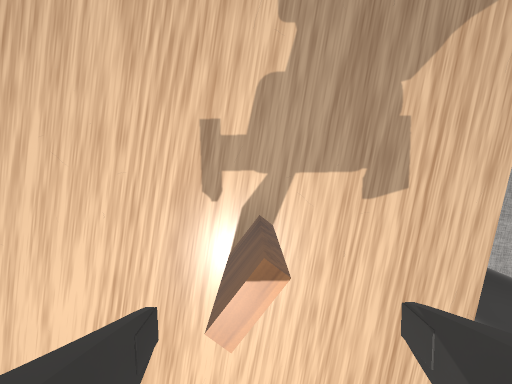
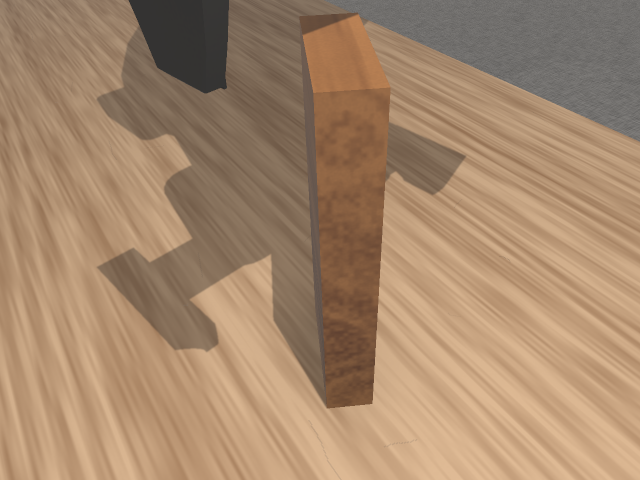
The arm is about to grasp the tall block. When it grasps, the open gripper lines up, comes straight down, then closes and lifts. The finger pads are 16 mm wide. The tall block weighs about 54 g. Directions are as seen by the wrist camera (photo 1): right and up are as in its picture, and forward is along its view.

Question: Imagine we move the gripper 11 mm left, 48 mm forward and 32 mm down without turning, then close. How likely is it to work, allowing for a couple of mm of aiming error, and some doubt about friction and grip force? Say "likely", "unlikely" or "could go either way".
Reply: unlikely

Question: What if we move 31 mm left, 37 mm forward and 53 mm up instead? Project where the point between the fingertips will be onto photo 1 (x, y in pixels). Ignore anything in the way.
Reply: (221, 200)

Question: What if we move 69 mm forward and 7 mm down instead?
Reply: (270, 280)

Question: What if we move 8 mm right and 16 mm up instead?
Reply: (297, 285)
